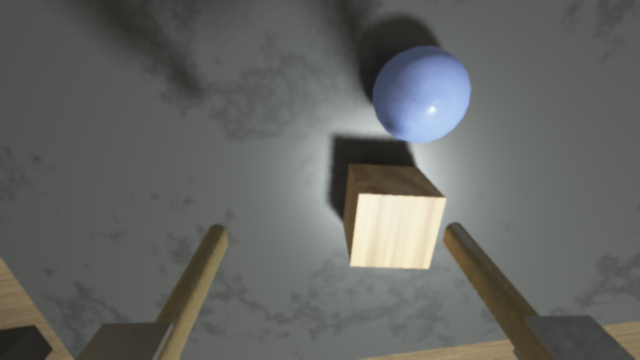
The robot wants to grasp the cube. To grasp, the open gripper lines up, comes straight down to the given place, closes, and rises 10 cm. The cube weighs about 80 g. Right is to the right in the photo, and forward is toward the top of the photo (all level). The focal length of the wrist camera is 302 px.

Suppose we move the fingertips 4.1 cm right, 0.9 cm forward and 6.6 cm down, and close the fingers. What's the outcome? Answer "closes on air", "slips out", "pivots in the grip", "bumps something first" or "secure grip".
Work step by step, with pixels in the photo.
Open fingertips: (320, 161) and (467, 160)
Their height above the table: 3.1 cm
Way in: clear.
Between the pads: nothing. They close 0.7 cm to the side of it.
Answer: closes on air

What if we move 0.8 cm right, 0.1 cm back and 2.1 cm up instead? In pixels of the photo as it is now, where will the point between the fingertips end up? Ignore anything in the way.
(363, 268)

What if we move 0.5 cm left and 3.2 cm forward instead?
(324, 163)

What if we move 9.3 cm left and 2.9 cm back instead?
(133, 290)

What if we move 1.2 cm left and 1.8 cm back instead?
(309, 268)
